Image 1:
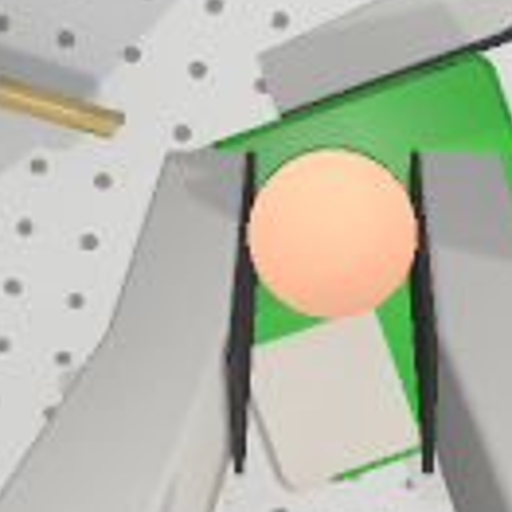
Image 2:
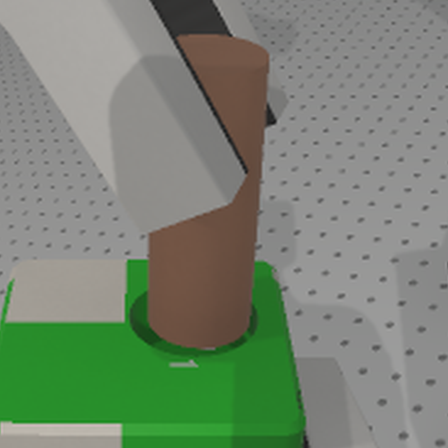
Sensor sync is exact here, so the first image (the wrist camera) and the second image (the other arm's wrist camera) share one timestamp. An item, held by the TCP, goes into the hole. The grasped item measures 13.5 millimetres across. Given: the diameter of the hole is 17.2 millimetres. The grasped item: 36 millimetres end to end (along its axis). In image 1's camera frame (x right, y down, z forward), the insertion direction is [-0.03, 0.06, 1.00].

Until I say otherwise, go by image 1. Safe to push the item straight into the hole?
Yes. It's lined up and straight, so push it straight in.
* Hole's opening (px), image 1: [332, 227]
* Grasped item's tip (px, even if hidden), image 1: [333, 220]
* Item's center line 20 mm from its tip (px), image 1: [332, 227]
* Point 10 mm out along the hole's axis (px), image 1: [332, 231]
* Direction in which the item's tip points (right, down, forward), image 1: [-0.03, 0.06, 1.00]
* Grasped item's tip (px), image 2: [198, 316]
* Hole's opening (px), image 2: [193, 316]
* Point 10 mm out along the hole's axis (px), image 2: [196, 252]
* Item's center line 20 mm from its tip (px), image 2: [204, 182]
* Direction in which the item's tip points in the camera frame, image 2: [0.00, 0.80, 0.59]
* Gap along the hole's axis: 0.2 mm
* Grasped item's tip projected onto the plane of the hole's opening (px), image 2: [198, 317]
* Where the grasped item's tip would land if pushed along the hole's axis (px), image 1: [333, 220]
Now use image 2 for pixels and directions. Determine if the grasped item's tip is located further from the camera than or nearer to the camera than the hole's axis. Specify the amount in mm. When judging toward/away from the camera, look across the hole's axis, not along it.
0.3 mm nearer
